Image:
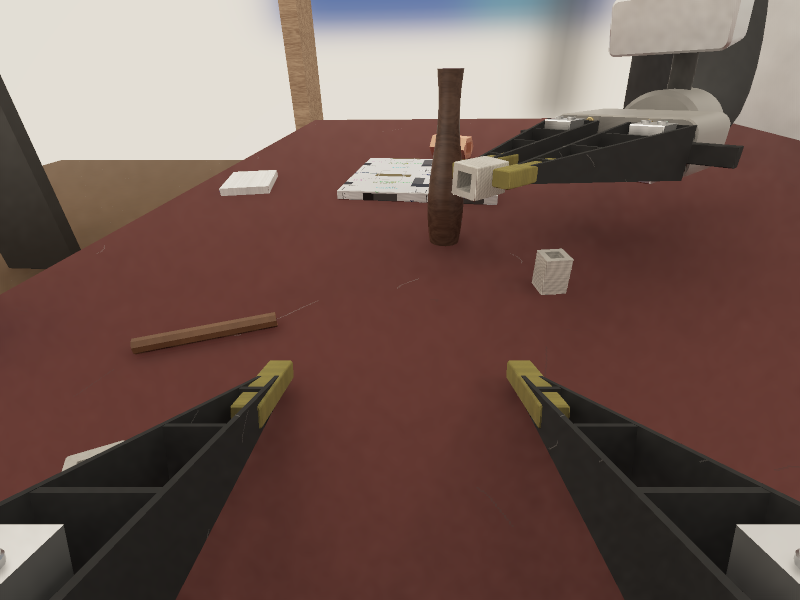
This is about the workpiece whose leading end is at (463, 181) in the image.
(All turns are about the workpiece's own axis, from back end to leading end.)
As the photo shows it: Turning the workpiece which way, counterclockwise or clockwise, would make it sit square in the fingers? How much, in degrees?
counterclockwise, 4°
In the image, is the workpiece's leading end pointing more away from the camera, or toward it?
toward
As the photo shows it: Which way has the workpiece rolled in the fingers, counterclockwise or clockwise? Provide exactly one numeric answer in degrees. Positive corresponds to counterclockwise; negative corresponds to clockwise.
-4
